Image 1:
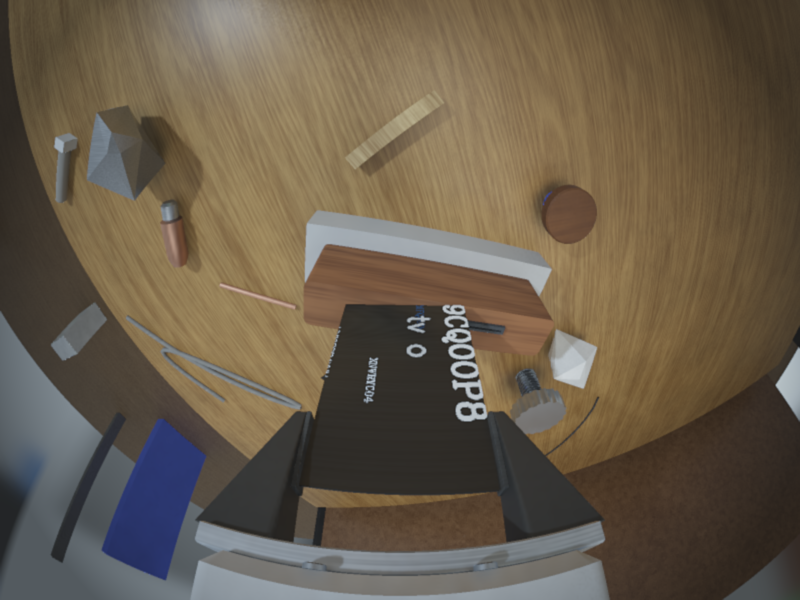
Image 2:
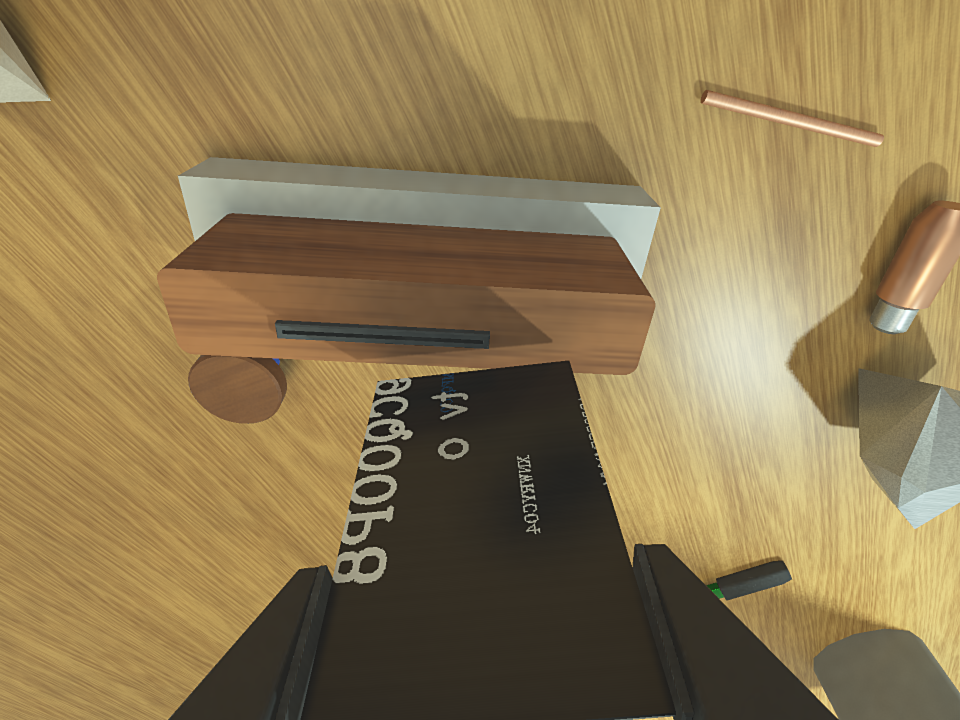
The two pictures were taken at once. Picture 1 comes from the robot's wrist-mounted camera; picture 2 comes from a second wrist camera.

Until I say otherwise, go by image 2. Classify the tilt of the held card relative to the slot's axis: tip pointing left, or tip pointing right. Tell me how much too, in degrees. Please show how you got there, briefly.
Tip at (472, 371)
50 mm back along its center line: (477, 519)
If it were straight, that would be at (473, 519)
The difference has a component of 3.8 px right
At about 4.98 px/mm, that's 3.8 / 4.98 = 0.8 mm
Its rear end leans asin(0.8 / 50) = 1° that way, so its tip points left
Answer: left, 1 deg
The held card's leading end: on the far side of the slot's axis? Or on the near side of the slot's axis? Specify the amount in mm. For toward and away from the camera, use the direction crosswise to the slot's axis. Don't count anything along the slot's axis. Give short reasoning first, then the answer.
Image 2: tip at (472, 371), slot at (383, 337)
Image 1: tip at (404, 305), slot at (451, 324)
Let g be the gap along the axis, d the offset away from image 2's camera, and s the offset to the right in image 2
s ≈ 25.5 mm
In image 2 it looks 2.8 mm out along the axis: 0.55 g + 0.82 d - 0.14 s = 2.8
In image 1 it looks -12.3 mm out along the axis: 0.64 g - 0.67 d - 0.38 s = -12.3
Solving: g = 2.4 mm, d = 6.2 mm
Answer: far side, 6.2 mm
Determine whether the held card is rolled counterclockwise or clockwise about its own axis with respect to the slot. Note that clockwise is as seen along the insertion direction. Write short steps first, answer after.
Across its tip, its midline runs from (382, 381) to (564, 361)
Matched to the slot, that would run from (380, 368) to (563, 375)
So it's rolled about 10° counterclockwise
Answer: counterclockwise
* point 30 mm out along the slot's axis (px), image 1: (459, 369)
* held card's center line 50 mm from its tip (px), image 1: (401, 392)
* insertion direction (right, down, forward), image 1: [0.01, -0.57, 0.82]
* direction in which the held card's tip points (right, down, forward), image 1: [0.03, -0.56, 0.83]
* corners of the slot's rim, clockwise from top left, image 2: (285, 330), (479, 340), (479, 344), (286, 334)
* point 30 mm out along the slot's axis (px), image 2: (364, 408)
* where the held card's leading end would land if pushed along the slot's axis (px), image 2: (472, 366)
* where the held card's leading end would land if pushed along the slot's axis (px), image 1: (404, 302)
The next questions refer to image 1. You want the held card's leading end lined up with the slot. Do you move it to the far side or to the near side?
far side
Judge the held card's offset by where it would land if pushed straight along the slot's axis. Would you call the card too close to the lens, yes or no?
Yes
